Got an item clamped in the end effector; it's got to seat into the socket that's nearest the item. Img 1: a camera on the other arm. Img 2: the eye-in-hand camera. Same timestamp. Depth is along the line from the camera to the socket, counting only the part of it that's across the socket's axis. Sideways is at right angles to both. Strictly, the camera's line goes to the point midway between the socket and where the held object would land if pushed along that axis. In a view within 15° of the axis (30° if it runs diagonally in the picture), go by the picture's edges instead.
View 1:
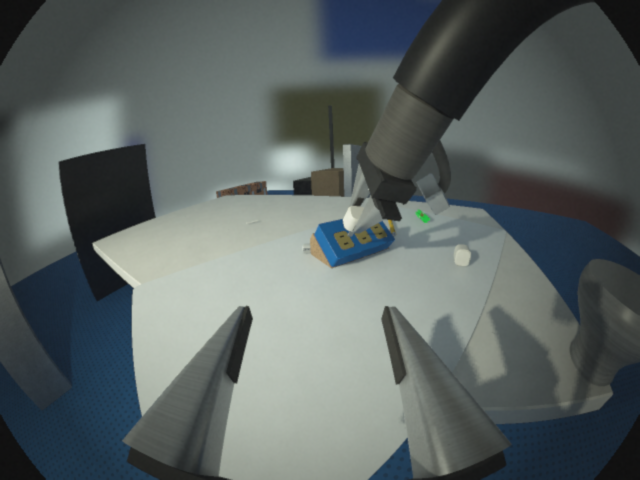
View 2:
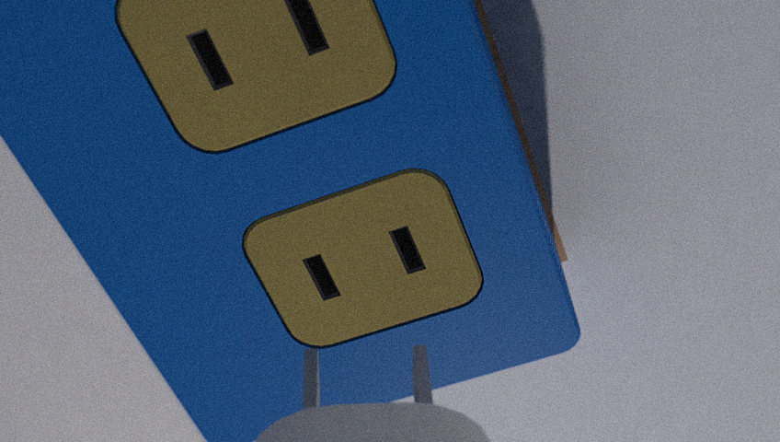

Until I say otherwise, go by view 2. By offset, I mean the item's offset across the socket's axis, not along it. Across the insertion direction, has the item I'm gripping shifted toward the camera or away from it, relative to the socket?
It has shifted away from the camera.

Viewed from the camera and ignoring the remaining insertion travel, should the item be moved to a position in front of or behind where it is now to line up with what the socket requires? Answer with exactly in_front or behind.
in_front

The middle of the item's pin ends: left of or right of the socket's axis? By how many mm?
right, 0.7 mm

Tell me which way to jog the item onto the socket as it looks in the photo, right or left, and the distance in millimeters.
Left, 0.7 millimeters

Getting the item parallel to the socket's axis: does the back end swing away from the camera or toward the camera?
toward

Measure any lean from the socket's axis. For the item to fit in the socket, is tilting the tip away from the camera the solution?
Yes

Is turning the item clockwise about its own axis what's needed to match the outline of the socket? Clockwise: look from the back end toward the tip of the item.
no

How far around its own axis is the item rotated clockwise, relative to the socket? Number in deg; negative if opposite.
21
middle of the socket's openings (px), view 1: (344, 239)
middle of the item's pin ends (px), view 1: (348, 232)
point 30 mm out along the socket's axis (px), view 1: (352, 227)
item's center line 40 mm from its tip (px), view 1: (359, 213)
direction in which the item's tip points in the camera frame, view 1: [-0.22, 0.53, 0.82]
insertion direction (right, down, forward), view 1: [-0.28, 0.57, 0.78]
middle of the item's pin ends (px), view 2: (365, 364)
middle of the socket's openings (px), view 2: (364, 264)
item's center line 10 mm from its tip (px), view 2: (368, 428)
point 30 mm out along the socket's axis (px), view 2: (357, 419)
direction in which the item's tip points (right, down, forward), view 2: [-0.05, -0.57, 0.82]
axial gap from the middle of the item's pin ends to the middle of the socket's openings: 19.7 mm
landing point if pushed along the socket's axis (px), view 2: (369, 270)
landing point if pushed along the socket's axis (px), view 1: (343, 240)
